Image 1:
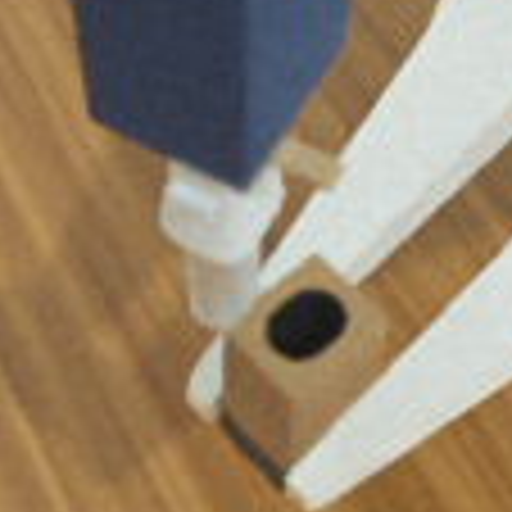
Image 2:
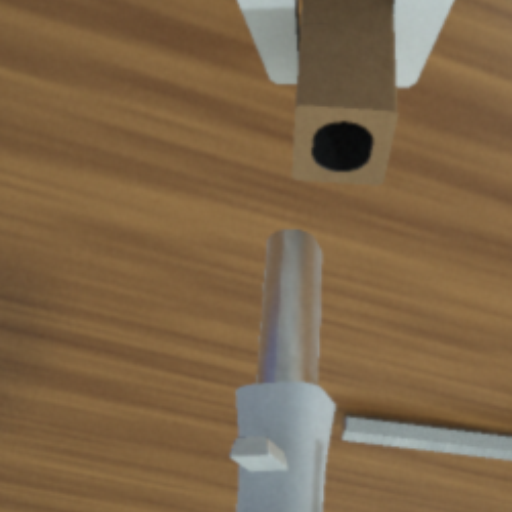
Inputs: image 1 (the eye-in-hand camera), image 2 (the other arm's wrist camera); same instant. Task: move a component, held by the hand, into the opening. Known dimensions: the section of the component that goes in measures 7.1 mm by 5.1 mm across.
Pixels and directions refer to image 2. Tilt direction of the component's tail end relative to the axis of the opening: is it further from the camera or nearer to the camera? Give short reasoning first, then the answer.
Leading end at (295, 245)
20 mm back along its center line: (284, 441)
If it were straight, that would be at (284, 438)
The difference has a component of 2.8 px further from the camera
At about 3.59 px/mm, that's 2.8 / 3.59 = 0.8 mm
Its tail end leans asin(0.8 / 20) = 2° that way, so its leading end points nearer to the camera
=> further
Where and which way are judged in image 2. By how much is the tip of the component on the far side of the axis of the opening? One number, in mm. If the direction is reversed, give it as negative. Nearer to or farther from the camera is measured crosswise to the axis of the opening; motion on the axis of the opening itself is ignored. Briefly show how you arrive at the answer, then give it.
Image 2: leading end at (295, 245), opening at (342, 147)
Image 1: leading end at (224, 294), opening at (306, 324)
Let g be the gap along the axis, d the offset away from image 2's camera, and s the offset to the right in image 2
s ≈ -4.4 mm
In image 2 it looks 10.0 mm out along the axis: 0.77 g + 0.63 d + 0.02 s = 10.0
In image 1 it looks 1.5 mm out along the axis: 0.44 g - 0.71 d - 0.55 s = 1.5
Solving: g = 8.0 mm, d = 6.2 mm
=> +6.2
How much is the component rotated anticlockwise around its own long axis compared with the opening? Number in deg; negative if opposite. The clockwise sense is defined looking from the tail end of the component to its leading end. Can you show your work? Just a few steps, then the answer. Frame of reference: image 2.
Across its leading end, its midline runs from (271, 248) to (318, 243)
Matched to the opening, that would run from (270, 244) to (319, 247)
So it's rolled about 19° anticlockwise
=> +19
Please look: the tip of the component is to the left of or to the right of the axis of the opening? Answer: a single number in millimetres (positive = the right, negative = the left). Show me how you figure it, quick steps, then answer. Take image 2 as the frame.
Leading end at (295, 245), opening at (342, 147)
Gap along the axis ≈ 8.0 mm
Pushed straight in, it lands at (298, 182)
Its miss has a component of 42.4 px to the left
Scale that way ≈ 9.54 px/mm
Offset = 42.4 / 9.54 = 4.4 mm
=> -4.4
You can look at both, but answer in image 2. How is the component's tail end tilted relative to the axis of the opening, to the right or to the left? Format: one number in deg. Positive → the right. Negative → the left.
0
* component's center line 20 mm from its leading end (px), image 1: (221, 180)
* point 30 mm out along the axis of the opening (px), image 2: (337, 440)
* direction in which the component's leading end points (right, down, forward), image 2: [0.01, -0.85, 0.52]
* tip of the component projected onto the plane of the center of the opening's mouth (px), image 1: (222, 334)
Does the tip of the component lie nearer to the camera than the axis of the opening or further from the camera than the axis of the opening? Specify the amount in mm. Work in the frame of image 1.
1.8 mm nearer
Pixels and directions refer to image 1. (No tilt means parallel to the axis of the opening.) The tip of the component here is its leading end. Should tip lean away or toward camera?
toward
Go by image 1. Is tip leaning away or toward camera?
away
